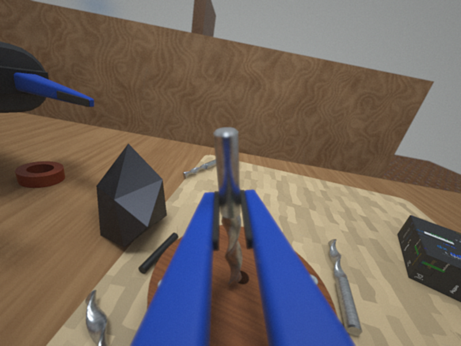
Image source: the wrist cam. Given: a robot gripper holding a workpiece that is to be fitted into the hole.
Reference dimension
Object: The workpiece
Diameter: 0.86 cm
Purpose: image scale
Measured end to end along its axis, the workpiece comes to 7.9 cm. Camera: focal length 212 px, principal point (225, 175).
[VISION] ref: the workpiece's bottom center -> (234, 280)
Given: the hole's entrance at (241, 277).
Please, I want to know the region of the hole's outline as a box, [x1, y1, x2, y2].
[233, 270, 249, 284]

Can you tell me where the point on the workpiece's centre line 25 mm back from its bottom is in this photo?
(232, 245)

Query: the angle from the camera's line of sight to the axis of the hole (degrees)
41°

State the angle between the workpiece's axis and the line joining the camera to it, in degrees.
36°

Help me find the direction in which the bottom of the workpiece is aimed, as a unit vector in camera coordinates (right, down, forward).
[0.06, 0.88, 0.47]

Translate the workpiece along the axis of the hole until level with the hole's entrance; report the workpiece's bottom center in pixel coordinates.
(233, 285)

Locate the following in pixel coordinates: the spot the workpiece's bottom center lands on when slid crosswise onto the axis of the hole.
(242, 272)

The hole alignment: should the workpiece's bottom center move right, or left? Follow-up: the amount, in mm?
right, 2.8 mm

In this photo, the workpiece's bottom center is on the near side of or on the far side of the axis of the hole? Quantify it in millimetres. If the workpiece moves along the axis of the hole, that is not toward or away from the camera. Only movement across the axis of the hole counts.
near side, 6.5 mm

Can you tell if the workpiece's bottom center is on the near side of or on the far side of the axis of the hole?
near side

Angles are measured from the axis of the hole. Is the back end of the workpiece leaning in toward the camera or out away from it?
toward

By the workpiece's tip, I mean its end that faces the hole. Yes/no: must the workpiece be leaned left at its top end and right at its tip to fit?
no

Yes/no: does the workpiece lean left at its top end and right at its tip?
yes
